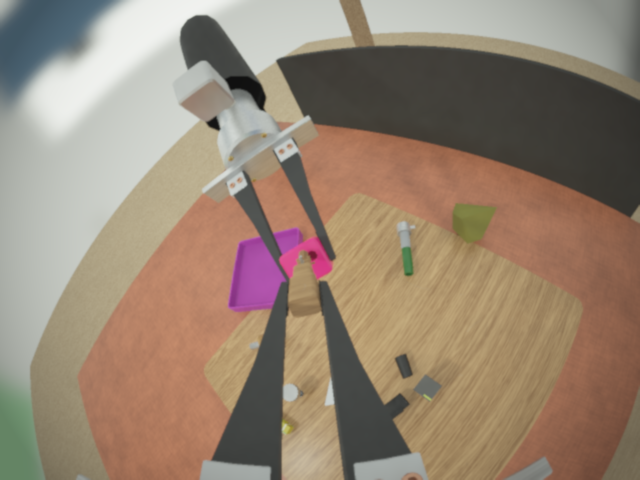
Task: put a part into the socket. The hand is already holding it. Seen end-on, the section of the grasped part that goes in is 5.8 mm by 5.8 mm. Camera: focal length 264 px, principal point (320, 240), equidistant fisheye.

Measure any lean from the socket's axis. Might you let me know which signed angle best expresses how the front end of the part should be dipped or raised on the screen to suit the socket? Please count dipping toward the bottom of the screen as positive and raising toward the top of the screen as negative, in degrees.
+17°
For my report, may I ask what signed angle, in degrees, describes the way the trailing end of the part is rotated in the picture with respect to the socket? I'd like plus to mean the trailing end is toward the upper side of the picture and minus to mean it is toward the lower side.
-17°
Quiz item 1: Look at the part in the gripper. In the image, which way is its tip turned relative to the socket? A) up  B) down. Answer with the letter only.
A
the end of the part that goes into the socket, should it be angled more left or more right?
right
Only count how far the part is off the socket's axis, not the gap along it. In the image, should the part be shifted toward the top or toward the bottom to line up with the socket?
Toward the bottom
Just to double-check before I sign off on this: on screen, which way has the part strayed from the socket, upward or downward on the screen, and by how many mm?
Upward, 2 mm
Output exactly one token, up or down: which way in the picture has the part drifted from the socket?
up
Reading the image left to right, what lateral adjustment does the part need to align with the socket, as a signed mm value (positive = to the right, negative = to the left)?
+5 mm
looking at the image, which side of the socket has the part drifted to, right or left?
left
